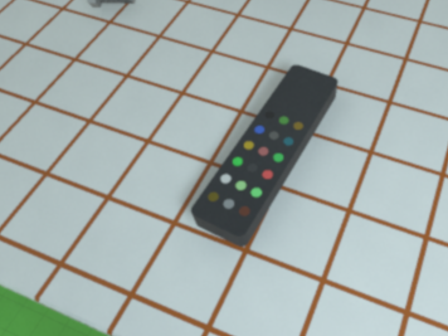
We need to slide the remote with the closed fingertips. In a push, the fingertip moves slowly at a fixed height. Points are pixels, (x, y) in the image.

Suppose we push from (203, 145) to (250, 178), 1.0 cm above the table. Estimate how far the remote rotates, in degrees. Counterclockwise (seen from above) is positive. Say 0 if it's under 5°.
21

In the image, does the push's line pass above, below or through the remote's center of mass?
Below it

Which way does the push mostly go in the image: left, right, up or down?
right
